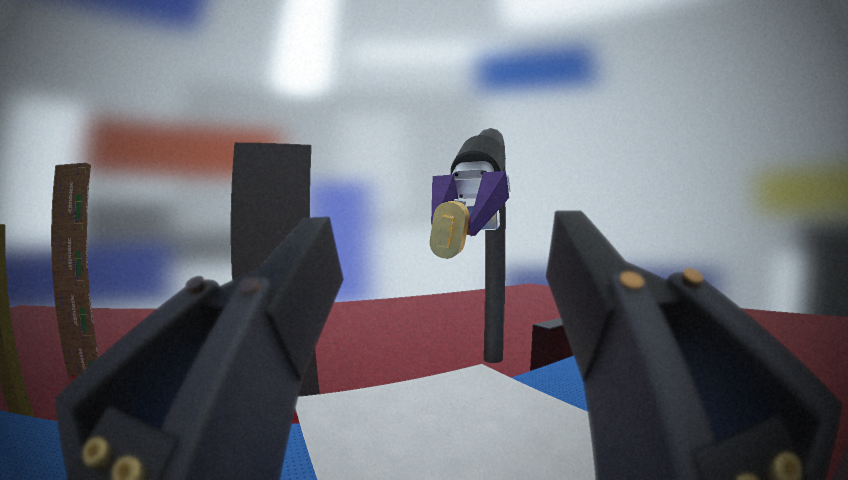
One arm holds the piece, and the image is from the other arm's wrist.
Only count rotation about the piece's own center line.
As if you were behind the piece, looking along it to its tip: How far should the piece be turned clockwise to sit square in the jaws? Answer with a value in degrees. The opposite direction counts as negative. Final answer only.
14

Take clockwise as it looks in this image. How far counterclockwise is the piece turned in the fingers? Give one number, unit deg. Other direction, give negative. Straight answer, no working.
-14

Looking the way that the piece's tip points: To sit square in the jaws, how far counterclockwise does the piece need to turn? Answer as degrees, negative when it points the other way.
-14

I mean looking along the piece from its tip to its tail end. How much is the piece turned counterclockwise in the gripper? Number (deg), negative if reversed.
-14
